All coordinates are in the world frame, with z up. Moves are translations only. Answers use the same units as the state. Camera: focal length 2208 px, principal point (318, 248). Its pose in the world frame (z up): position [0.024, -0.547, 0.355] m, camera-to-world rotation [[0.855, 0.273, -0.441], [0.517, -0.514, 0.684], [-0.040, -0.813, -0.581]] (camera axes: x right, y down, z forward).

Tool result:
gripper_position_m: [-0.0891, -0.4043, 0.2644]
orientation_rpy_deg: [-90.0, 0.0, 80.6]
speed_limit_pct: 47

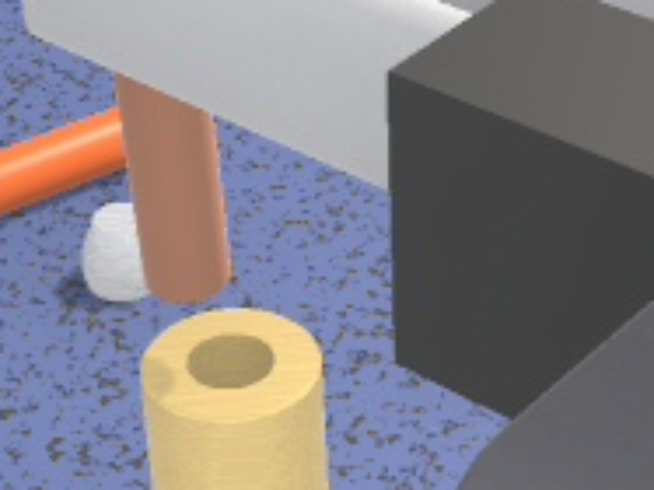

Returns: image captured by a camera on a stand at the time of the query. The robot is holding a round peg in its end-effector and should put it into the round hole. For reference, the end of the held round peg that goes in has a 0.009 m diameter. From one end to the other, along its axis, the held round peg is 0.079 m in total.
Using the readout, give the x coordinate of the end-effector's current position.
-0.0891
